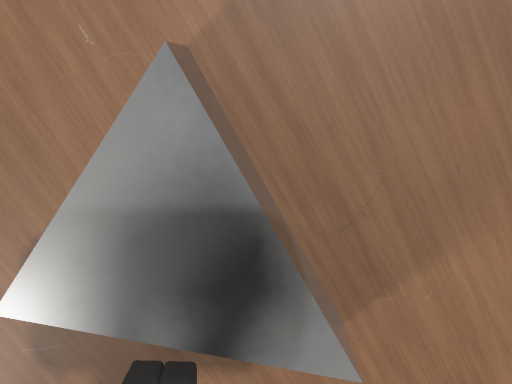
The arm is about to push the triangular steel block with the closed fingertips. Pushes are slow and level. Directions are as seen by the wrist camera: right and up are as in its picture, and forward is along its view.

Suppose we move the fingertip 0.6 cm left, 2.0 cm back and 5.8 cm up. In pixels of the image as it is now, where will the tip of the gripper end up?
(120, 183)

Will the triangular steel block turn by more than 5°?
Yes
